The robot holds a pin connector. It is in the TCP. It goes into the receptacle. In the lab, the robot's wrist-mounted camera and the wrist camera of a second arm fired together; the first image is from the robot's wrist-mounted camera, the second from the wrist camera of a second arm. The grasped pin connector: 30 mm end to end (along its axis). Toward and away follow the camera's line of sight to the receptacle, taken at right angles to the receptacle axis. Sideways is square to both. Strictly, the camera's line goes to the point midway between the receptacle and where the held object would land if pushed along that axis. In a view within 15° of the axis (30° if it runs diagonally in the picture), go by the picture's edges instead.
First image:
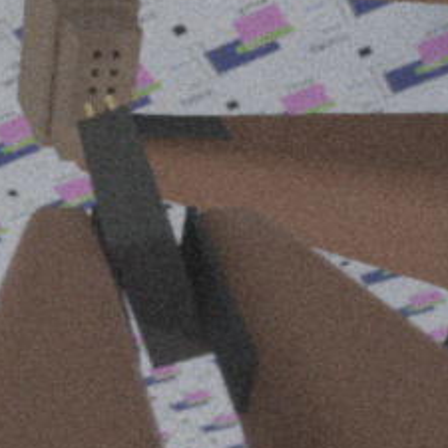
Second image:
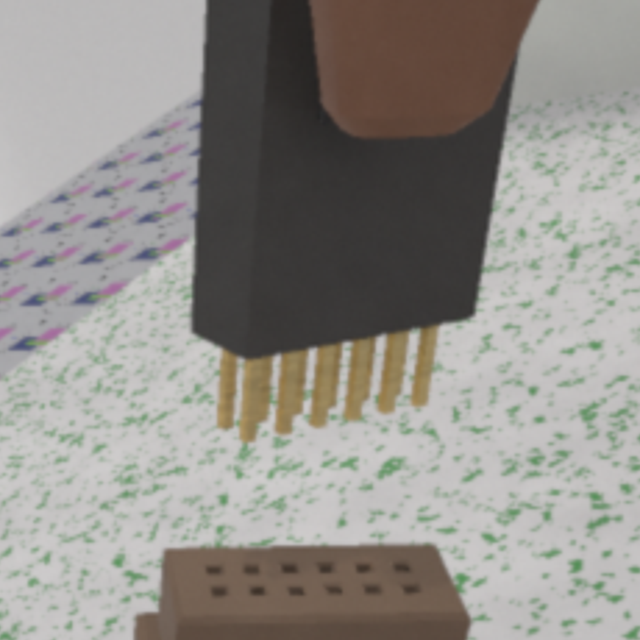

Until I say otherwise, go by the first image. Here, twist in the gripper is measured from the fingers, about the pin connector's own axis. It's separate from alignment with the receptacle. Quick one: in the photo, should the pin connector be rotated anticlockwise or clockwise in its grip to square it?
It should be rotated clockwise in its grip.
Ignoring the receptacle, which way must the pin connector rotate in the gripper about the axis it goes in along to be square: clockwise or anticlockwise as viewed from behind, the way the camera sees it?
clockwise
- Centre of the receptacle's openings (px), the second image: (311, 578)
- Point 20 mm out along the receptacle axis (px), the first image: (148, 177)
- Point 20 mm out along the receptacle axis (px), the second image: (360, 291)
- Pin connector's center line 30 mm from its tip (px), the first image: (162, 303)
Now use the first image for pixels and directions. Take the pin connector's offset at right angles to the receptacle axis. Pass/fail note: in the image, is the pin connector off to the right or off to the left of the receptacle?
Off to the left
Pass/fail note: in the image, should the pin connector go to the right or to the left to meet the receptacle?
To the right
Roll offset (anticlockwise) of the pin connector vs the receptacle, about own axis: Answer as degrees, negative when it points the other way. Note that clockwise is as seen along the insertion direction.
+24
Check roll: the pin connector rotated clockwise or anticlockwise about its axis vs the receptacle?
Anticlockwise
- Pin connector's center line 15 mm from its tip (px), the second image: (350, 161)
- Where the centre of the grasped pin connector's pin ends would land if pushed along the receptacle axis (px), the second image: (298, 566)
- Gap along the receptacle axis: 11.3 mm
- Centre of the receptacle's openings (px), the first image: (101, 99)
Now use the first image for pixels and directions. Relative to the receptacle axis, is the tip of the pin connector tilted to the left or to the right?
Right
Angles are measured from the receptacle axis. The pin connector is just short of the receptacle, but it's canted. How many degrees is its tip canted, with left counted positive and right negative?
-7°
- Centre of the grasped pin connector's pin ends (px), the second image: (322, 416)
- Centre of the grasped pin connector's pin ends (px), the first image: (113, 145)
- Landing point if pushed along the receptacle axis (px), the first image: (89, 104)
